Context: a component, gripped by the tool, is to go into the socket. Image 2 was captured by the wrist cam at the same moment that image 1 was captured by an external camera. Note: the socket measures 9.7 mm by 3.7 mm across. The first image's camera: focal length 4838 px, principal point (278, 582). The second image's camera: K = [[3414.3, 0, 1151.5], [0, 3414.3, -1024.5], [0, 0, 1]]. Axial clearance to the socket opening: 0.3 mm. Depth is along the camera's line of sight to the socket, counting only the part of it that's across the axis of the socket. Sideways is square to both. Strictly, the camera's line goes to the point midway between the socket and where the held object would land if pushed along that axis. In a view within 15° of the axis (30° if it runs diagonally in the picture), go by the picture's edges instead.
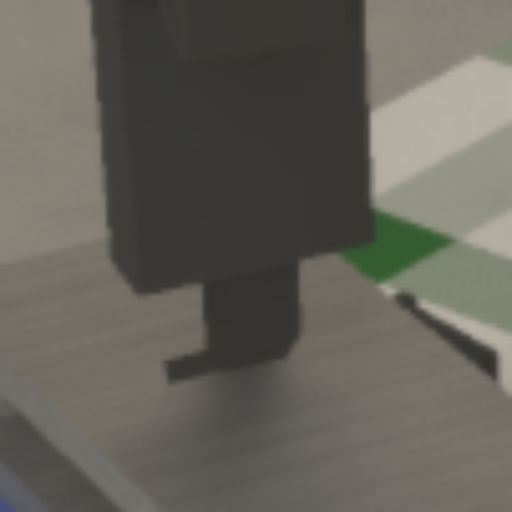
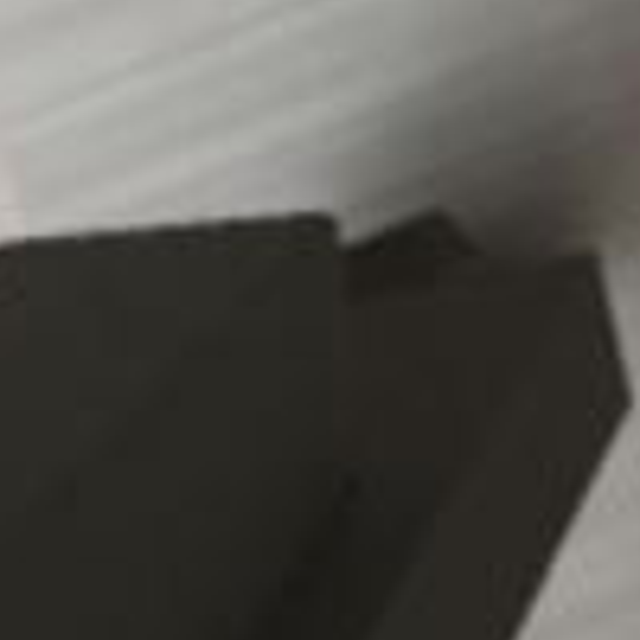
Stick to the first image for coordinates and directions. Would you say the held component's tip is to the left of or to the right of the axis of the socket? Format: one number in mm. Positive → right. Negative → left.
+3.1
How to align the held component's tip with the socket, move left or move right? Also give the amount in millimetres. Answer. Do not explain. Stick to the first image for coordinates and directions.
Left, 3.1 mm
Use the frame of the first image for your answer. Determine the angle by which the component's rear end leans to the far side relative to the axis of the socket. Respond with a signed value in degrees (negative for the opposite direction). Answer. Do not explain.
-1
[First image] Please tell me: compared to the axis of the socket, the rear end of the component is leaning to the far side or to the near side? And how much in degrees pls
Near side, 1°
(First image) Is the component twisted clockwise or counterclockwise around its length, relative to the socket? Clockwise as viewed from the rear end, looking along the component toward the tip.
Clockwise
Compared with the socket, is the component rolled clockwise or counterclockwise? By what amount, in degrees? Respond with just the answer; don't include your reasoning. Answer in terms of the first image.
Clockwise, 8°
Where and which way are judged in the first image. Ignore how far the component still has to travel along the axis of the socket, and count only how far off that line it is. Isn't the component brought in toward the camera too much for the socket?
Yes
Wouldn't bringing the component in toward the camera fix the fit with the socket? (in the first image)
No
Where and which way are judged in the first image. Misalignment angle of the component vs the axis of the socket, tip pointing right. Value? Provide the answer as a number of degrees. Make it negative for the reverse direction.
+3
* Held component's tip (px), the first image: (249, 360)
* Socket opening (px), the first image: (211, 360)
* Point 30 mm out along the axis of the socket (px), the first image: (207, 23)
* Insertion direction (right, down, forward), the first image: [0.00, 0.85, 0.52]
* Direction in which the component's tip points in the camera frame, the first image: [0.05, 0.85, 0.53]
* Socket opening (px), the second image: (386, 271)
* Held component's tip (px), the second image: (450, 294)
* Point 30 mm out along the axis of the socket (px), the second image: (214, 549)
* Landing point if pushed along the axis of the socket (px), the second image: (451, 291)
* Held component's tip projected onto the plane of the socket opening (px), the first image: (249, 364)
